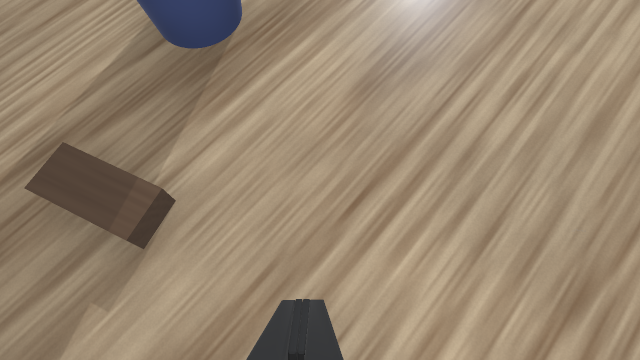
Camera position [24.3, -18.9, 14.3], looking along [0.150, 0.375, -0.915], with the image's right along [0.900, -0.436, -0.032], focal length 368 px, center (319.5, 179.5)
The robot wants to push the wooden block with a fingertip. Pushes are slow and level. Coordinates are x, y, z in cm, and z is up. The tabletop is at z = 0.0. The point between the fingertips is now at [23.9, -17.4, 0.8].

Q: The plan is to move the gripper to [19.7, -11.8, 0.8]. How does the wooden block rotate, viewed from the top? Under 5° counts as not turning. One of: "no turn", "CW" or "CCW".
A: no turn

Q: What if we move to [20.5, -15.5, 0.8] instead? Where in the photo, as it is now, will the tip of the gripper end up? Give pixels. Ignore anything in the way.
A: [192, 296]
